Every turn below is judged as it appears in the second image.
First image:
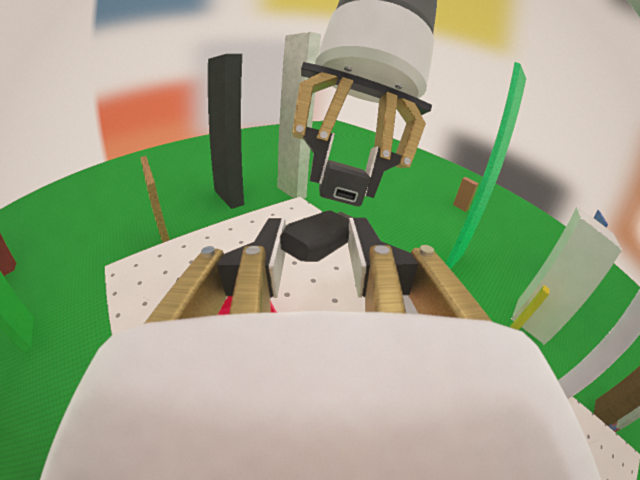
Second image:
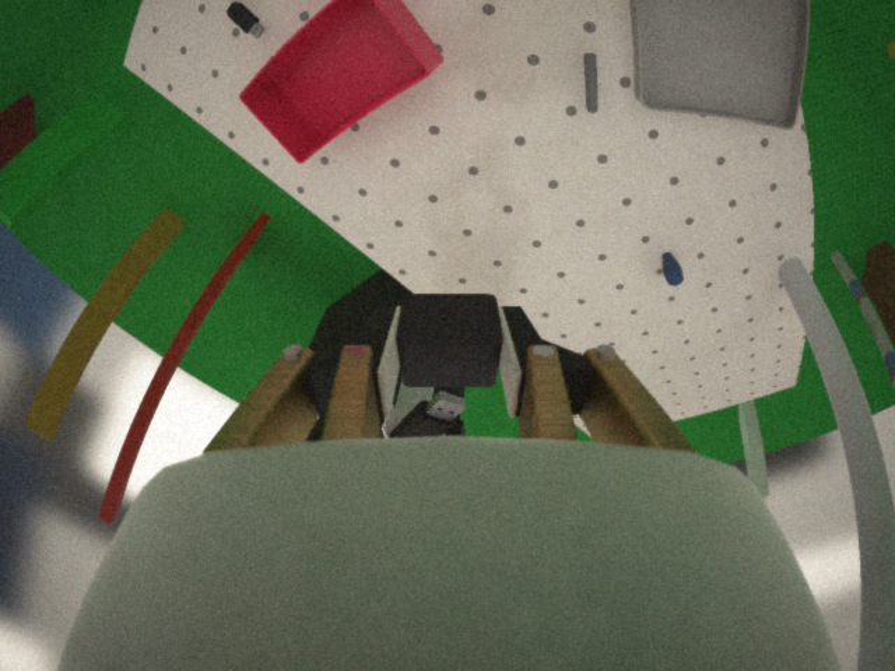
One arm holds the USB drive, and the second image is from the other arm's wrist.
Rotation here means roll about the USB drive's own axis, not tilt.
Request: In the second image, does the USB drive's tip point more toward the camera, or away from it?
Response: toward
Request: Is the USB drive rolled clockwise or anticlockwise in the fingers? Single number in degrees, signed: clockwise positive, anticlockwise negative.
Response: -19.0
